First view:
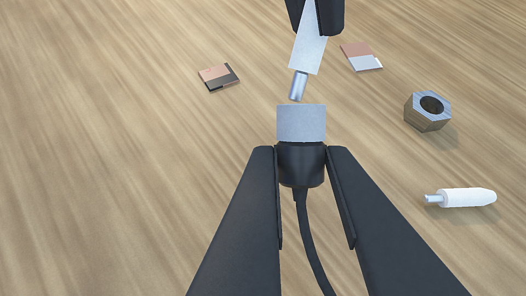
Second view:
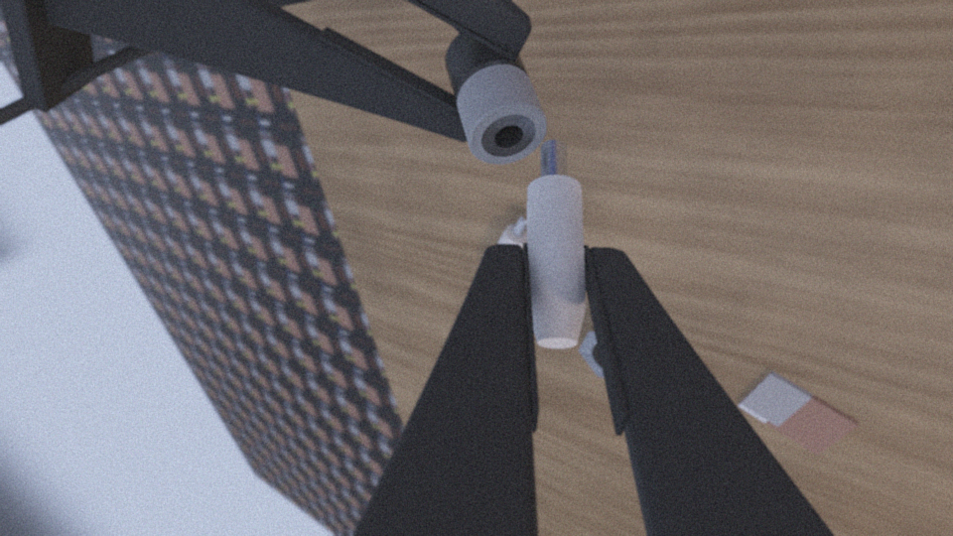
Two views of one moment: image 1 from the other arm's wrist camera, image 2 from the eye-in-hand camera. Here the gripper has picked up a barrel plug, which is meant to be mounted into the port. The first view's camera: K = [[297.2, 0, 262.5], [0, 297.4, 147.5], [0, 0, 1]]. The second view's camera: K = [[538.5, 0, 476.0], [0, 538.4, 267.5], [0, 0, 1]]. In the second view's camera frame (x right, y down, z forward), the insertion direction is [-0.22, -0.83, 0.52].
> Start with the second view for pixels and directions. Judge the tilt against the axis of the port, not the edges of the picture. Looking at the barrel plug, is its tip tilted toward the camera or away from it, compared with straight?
toward
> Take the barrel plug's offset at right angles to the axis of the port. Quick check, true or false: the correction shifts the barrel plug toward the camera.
True
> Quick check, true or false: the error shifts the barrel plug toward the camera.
False
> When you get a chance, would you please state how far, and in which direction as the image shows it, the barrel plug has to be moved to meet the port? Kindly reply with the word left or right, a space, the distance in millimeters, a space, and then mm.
left 7.9 mm
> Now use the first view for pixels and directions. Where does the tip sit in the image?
[293, 101]
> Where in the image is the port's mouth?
[301, 104]
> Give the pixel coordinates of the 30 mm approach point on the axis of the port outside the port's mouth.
[302, 11]
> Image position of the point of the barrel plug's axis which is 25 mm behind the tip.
[313, 30]
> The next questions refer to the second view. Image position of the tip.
[553, 144]
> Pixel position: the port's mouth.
[508, 136]
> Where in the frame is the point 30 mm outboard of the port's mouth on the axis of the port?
[551, 256]
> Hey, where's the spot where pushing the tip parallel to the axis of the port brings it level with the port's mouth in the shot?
[551, 139]
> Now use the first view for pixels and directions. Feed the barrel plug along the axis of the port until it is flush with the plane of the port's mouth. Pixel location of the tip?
[293, 105]
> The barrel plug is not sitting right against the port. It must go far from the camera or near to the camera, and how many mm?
Near to the camera, by 9.4 mm.
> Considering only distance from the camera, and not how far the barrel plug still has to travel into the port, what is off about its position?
It is too far from the camera
